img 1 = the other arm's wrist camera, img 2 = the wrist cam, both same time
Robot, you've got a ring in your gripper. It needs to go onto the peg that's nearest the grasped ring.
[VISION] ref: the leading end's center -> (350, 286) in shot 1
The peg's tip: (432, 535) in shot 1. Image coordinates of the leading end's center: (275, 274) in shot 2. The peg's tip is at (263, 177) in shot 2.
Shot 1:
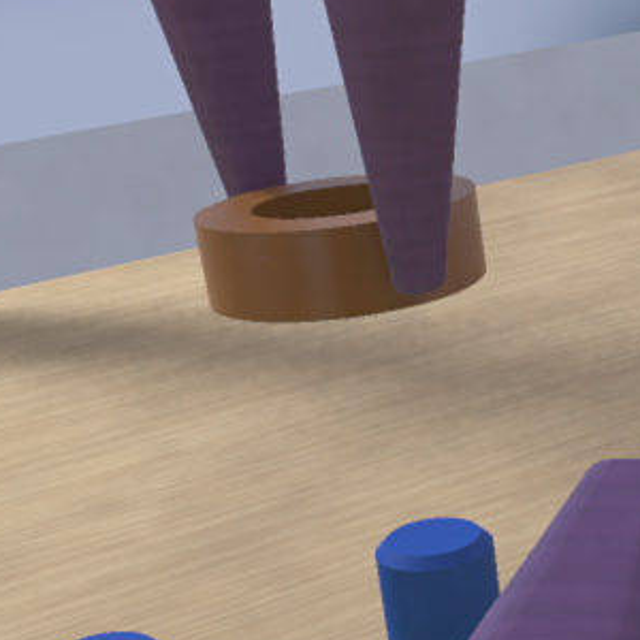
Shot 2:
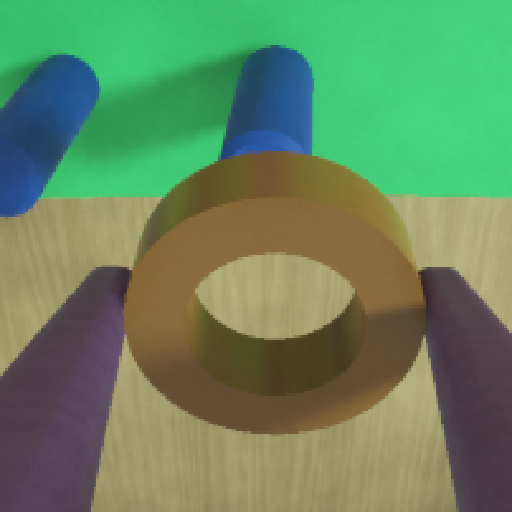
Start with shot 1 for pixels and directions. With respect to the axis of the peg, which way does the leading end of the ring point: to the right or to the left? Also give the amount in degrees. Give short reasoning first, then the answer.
Leading end at (350, 286)
10 mm back along its center line: (340, 225)
If it were straight, that would be at (341, 226)
The difference has a component of 1.0 px to the left
At about 6.32 px/mm, that's 1.0 / 6.32 = 0.2 mm
Its rear end leans asin(0.2 / 10) = 1° that way, so its leading end points to the right
Final answer: right, 1°
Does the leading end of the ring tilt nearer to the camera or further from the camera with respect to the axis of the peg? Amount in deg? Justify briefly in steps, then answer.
Leading end at (350, 286)
10 mm back along its center line: (340, 225)
If it were straight, that would be at (341, 226)
The difference has a component of 0.7 px further from the camera
At about 1.47 px/mm, that's 0.7 / 1.47 = 0.5 mm
Its rear end leans asin(0.5 / 10) = 3° that way, so its leading end points nearer to the camera
Final answer: nearer, 3°
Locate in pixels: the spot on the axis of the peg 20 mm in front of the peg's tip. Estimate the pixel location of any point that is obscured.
(417, 427)
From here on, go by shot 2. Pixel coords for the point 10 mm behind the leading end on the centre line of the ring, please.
(275, 312)
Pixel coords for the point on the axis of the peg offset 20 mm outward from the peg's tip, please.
(256, 225)
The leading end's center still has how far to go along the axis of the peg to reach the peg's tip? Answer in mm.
45.2 mm
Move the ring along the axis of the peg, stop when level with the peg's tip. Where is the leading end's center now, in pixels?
(286, 152)
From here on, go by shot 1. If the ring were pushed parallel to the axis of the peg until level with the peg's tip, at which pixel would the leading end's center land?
(388, 538)
